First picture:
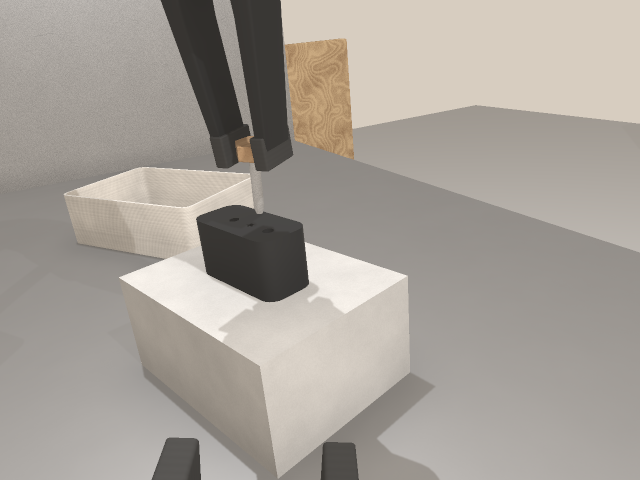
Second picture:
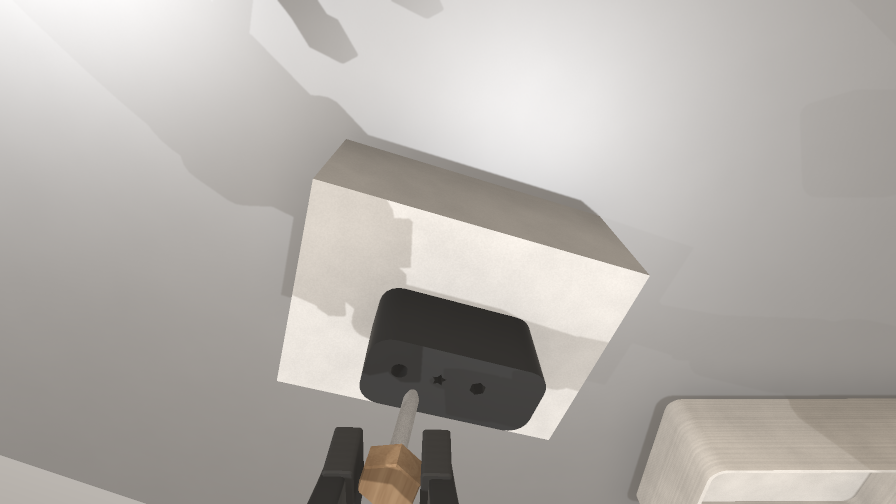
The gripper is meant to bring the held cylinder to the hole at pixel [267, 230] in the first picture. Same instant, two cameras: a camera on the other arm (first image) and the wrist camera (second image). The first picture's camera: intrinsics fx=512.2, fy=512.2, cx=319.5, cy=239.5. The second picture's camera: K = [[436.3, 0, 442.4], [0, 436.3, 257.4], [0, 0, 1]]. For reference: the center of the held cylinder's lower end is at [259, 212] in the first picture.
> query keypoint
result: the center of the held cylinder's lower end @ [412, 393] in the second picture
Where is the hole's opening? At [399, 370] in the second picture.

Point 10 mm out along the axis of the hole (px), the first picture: [265, 213]
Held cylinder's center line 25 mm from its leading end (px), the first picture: [255, 170]
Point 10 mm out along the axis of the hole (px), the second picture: [397, 390]
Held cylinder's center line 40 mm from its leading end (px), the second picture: [388, 486]
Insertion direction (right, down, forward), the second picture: [-0.01, -0.47, 0.88]
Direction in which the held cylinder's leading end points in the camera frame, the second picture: [0.11, -0.37, 0.92]
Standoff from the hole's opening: 9 mm
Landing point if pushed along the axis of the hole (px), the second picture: [414, 375]
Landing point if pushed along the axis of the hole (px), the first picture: [261, 228]

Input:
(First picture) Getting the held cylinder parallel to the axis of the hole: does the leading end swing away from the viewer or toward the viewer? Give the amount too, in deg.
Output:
Toward, 9 deg

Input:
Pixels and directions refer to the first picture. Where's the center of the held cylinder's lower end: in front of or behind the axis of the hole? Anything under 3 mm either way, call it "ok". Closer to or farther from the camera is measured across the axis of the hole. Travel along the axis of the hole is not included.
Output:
Behind

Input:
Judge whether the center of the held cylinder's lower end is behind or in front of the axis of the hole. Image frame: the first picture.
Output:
Behind

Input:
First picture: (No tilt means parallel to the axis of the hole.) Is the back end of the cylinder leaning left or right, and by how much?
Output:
Right, 2°

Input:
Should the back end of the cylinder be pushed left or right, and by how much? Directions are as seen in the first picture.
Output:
Left, 2°
